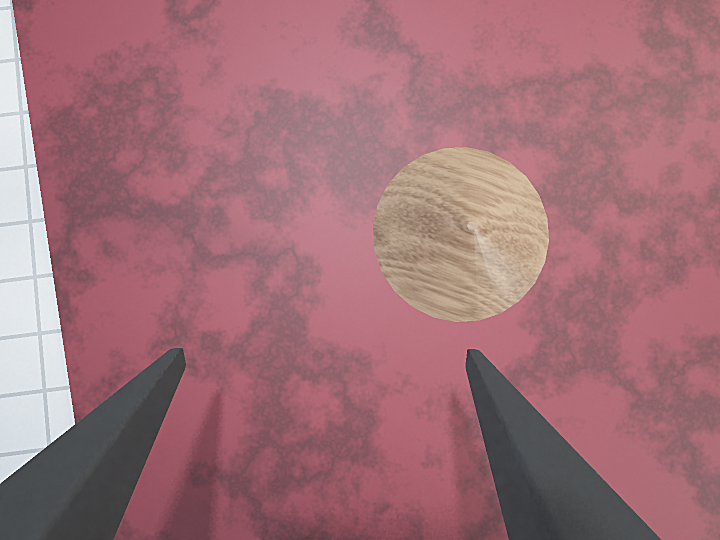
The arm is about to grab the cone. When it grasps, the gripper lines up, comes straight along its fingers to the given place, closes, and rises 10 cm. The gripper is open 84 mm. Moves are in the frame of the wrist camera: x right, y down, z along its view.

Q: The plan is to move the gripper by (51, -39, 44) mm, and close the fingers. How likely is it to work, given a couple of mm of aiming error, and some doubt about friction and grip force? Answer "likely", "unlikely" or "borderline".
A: unlikely

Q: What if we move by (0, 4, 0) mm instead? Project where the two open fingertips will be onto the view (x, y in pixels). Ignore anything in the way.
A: (184, 371) and (466, 372)

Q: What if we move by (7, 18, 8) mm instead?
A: (216, 410) and (484, 411)

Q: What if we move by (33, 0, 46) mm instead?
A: (310, 335) and (524, 336)
